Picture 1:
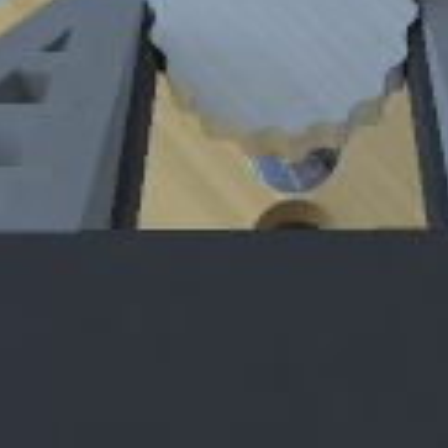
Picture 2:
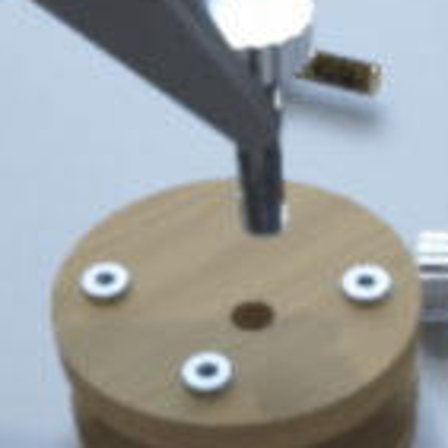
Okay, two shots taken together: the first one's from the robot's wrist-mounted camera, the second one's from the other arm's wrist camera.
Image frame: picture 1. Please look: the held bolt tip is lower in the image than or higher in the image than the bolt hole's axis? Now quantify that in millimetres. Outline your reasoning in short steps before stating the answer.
Lower end at (293, 149), bolt hole at (296, 244)
Gap along the axis ≈ 15.6 mm
Pushed straight in, it lands at (294, 208)
Its miss has a component of 36.0 px up in the image
Scale that way ≈ 14.59 px/mm
Offset = 36.0 / 14.59 = 2.5 mm
Answer: 2.5 mm higher

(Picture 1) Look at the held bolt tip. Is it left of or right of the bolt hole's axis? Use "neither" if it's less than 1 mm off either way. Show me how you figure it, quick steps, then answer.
Lower end at (293, 149), bolt hole at (296, 244)
Gap along the axis ≈ 15.6 mm
Pushed straight in, it lands at (294, 208)
Its miss has a component of 1.5 px left
Scale that way ≈ 14.7 px/mm
Offset = 1.5 / 14.7 = 0.1 mm
Answer: neither

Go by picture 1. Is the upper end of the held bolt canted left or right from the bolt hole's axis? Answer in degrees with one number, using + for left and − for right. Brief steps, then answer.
Lower end at (293, 149)
30 mm back along its center line: (282, 3)
If it were straight, that would be at (291, 4)
The difference has a component of 9.3 px left
At about 18.85 px/mm, that's 9.3 / 18.85 = 0.5 mm
Its upper end leans asin(0.5 / 30) = 1° that way, so its lower end points right
Answer: +1

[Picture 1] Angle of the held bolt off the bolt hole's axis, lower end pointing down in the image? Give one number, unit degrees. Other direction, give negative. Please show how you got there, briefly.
Lower end at (293, 149)
30 mm back along its center line: (282, 3)
If it were straight, that would be at (291, 4)
The difference has a component of 0.9 px up in the image
At about 18.07 px/mm, that's 0.9 / 18.07 = 0.0 mm
Its upper end leans asin(0.0 / 30) = 0° that way
Answer: 0
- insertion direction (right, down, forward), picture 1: [0.00, 0.41, 0.91]
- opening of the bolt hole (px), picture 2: (252, 315)
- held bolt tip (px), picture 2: (263, 225)
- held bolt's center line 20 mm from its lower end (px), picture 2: (254, 89)
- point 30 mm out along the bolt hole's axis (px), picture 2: (236, 130)
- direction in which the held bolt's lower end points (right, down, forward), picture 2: [0.00, 0.62, 0.79]
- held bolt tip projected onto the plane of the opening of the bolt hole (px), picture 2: (270, 316)
